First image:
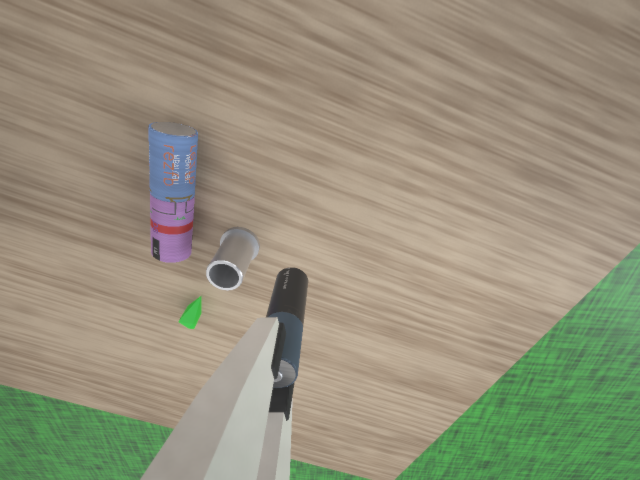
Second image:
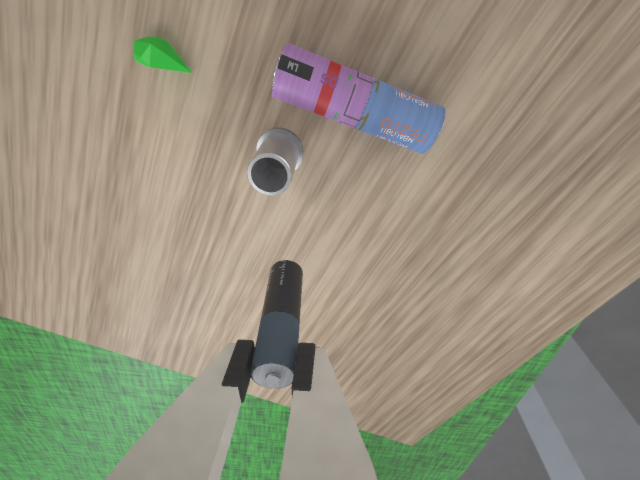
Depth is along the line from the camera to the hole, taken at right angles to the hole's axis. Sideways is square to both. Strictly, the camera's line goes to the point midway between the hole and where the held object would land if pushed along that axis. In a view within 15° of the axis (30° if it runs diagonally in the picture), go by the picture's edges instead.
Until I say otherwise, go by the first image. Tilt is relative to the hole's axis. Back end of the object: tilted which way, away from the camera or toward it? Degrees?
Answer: Toward the camera, 2.9°
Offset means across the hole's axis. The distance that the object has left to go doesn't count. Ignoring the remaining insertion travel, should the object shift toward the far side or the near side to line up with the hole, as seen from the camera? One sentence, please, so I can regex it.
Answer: It should shift toward the far side.
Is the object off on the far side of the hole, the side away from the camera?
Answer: No
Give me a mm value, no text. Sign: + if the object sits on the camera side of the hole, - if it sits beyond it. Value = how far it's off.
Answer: 24
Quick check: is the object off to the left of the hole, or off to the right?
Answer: It's off to the right.
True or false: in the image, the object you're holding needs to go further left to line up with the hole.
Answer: True
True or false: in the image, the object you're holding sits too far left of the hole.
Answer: False
